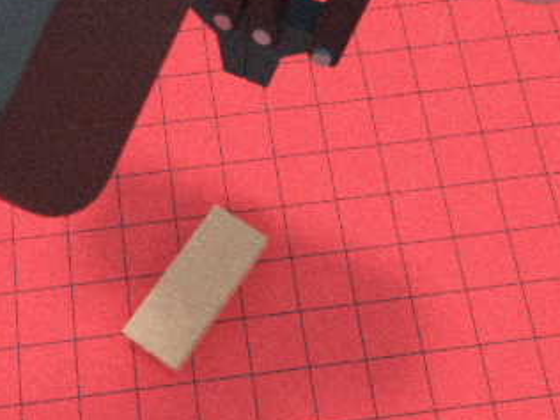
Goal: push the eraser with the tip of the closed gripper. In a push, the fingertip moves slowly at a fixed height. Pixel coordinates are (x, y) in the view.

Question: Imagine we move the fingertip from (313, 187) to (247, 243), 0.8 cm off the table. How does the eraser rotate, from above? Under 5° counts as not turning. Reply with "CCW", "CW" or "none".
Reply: none
